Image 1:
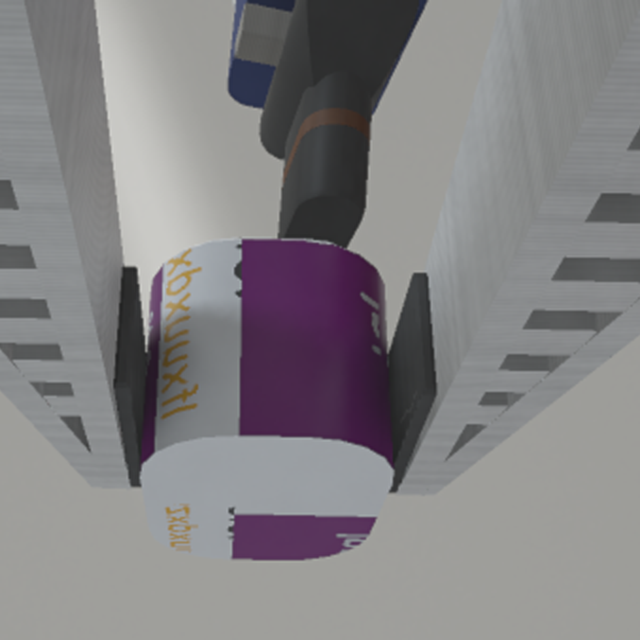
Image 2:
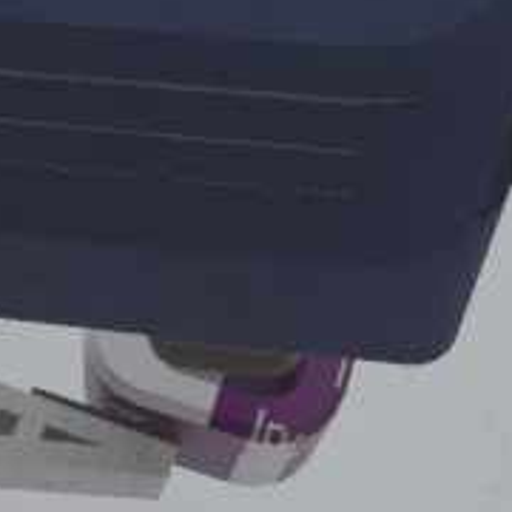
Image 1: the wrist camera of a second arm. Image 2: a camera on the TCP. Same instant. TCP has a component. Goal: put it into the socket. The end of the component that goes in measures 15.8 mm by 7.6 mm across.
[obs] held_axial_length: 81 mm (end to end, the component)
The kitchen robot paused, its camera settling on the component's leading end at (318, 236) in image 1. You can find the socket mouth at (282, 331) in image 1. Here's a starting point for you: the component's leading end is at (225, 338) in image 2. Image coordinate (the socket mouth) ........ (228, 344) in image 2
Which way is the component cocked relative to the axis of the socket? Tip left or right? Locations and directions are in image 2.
right

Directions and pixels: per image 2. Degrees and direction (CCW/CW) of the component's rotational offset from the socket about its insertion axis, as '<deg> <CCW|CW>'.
9 CCW

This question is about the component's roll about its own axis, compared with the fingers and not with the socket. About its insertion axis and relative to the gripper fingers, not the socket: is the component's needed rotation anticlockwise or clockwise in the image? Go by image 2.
anticlockwise

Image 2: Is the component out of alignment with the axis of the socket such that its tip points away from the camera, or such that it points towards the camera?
away

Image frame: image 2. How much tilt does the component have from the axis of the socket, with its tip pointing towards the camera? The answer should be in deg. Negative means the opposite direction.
-4

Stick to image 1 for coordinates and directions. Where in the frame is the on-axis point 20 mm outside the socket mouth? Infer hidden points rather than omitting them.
(282, 179)

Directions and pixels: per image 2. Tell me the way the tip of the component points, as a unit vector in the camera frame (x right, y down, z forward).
[0.12, 0.34, 0.93]

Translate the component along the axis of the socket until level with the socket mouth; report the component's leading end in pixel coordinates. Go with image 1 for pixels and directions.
(320, 330)

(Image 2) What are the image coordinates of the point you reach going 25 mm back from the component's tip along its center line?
(212, 246)

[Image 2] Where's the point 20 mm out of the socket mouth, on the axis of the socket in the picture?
(248, 275)

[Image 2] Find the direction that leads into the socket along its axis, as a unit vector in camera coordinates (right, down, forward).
[-0.02, 0.37, 0.93]

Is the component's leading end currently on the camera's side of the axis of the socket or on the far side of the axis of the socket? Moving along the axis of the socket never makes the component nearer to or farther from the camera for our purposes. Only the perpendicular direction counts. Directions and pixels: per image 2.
camera's side

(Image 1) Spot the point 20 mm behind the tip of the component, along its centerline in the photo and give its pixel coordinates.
(330, 80)

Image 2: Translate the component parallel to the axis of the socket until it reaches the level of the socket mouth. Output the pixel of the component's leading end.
(215, 375)

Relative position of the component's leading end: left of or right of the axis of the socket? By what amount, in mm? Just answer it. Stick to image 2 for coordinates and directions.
0.5 mm left

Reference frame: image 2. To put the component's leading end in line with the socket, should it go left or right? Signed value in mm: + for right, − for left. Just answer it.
0.5

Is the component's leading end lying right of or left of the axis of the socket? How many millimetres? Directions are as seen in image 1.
3.9 mm right
